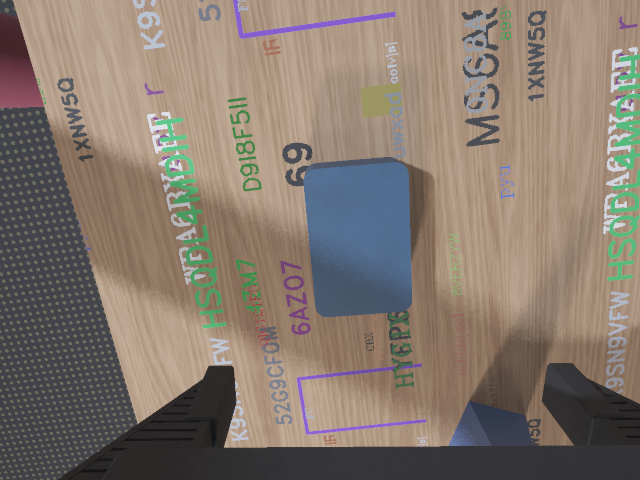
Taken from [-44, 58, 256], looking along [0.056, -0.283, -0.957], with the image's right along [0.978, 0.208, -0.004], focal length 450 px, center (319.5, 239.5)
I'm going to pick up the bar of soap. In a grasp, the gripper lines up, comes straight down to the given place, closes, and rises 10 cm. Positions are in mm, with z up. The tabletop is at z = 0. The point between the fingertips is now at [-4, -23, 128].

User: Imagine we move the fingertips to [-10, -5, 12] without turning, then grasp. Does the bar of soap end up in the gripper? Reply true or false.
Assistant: true

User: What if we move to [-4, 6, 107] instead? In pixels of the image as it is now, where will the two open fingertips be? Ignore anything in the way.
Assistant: [259, 280] and [544, 277]

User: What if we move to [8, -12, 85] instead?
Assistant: [287, 305] and [531, 303]

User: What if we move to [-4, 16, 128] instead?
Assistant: [255, 275] and [589, 272]

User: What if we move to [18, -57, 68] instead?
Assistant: [292, 378] and [503, 376]

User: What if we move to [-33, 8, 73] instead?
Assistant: [204, 232] and [442, 230]

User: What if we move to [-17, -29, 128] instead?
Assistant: [193, 393] and [498, 391]

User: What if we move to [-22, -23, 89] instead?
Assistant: [209, 320] and [456, 318]
